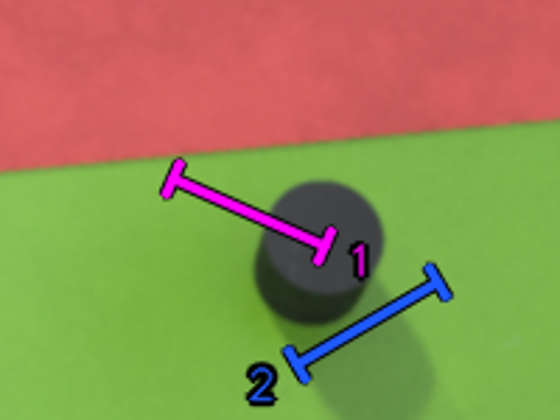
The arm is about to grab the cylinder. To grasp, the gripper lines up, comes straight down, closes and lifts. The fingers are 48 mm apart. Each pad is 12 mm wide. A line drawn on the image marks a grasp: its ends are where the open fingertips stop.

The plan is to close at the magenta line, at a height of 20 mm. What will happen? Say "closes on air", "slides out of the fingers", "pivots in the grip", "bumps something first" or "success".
bumps something first
